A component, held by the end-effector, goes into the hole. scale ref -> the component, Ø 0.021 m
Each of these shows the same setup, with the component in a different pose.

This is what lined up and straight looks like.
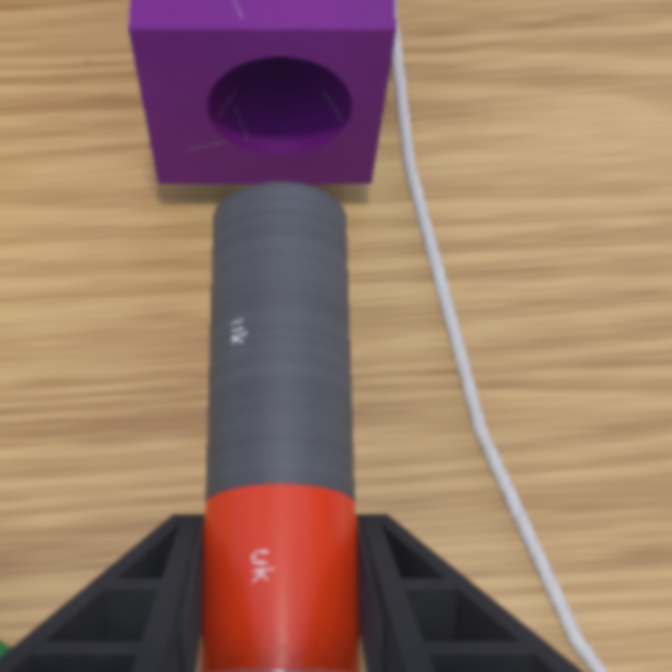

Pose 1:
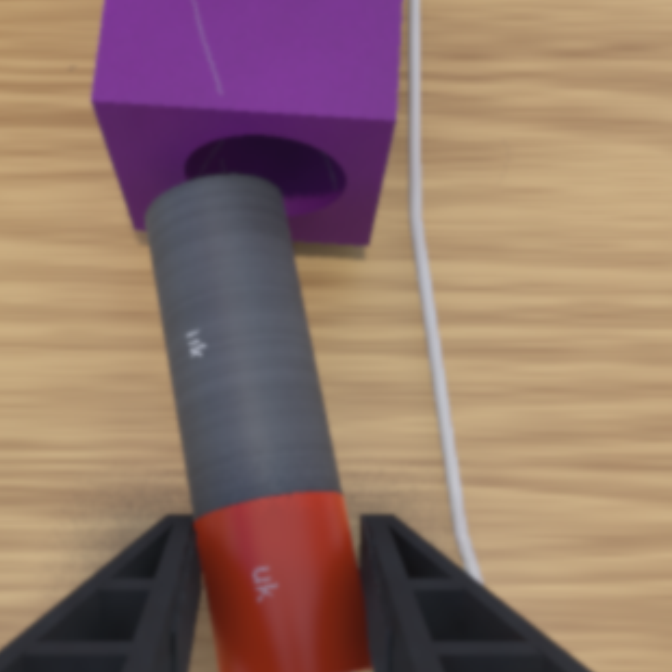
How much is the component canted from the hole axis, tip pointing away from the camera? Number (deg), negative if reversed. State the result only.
+2.1
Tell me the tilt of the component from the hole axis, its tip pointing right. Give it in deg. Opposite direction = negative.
-14.5
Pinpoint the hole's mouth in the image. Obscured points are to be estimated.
(265, 178)
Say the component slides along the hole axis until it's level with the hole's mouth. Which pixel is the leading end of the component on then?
(215, 190)

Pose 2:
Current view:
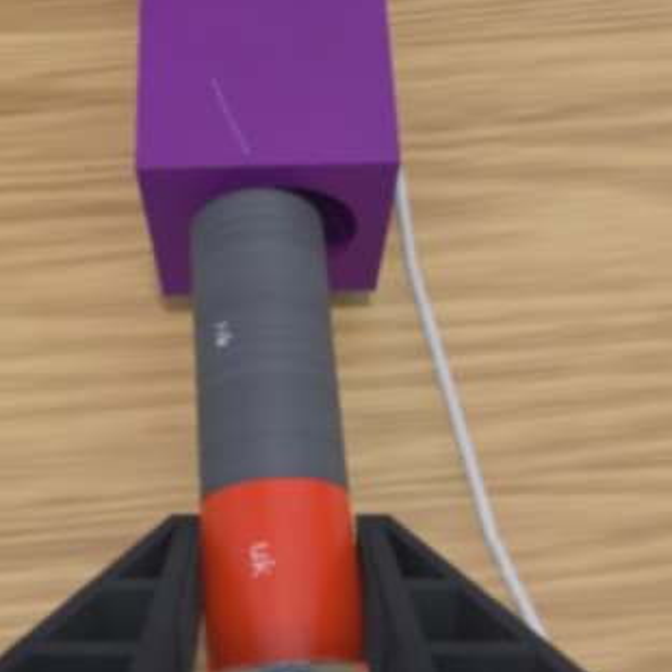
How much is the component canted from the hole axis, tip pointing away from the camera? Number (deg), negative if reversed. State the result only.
+2.3
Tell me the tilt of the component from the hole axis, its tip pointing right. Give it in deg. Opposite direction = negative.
-2.1
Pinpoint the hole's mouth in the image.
(284, 231)
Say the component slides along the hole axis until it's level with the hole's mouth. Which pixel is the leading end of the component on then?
(255, 214)

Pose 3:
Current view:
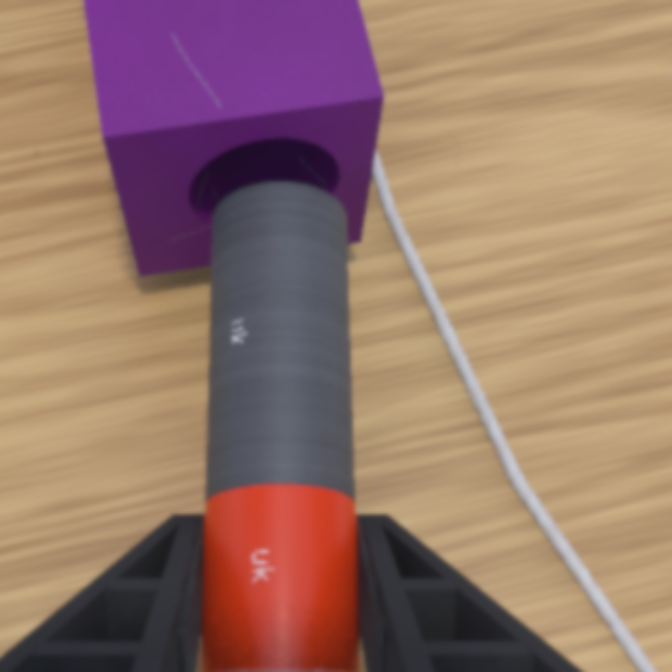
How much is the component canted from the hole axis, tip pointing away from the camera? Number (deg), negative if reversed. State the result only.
+1.3
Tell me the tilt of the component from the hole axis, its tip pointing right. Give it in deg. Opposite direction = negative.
+10.0
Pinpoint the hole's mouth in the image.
(264, 188)
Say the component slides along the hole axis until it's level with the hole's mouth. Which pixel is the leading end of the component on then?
(274, 195)

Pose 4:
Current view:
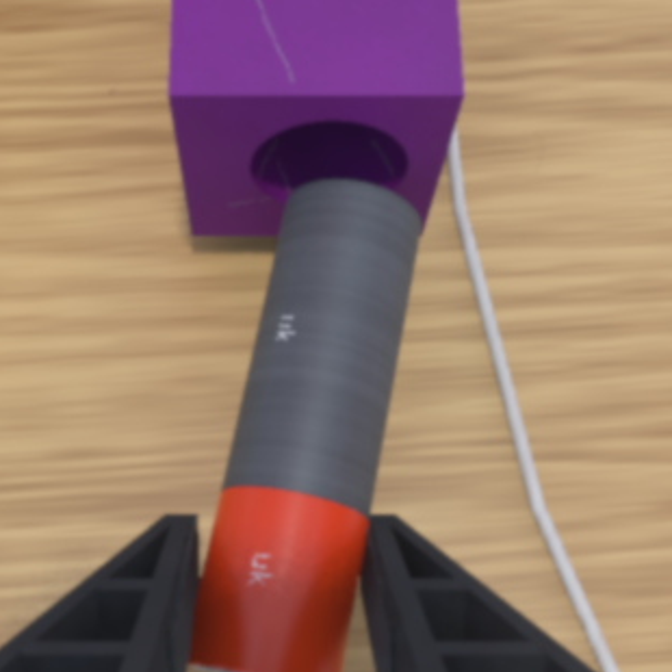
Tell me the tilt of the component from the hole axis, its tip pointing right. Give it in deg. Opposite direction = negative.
+11.6
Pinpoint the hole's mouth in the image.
(328, 169)
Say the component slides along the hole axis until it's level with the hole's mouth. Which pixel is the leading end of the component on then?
(352, 182)

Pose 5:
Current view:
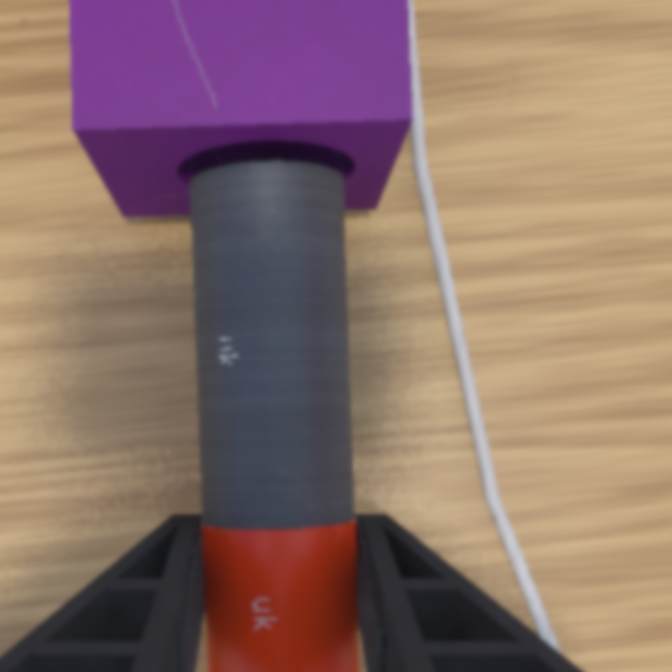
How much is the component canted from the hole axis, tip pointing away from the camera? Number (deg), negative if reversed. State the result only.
-2.8
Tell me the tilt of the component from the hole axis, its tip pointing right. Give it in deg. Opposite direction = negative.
-0.1
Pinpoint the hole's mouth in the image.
(266, 171)
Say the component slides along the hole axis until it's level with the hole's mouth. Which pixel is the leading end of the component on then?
(266, 176)
